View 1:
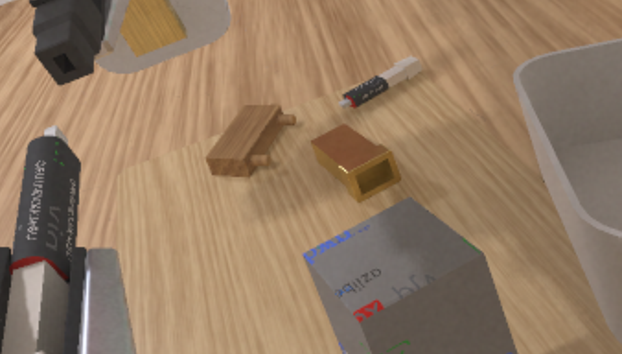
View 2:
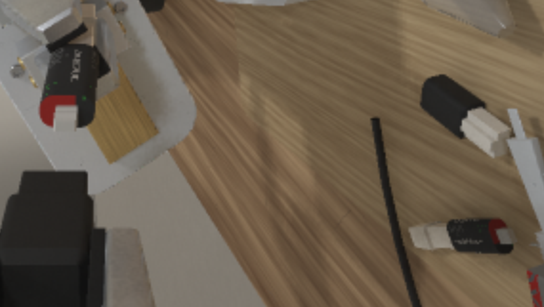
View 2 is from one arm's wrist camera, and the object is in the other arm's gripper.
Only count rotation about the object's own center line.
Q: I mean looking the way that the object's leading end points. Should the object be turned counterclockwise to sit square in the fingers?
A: No
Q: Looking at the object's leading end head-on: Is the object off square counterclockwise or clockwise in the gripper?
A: Clockwise
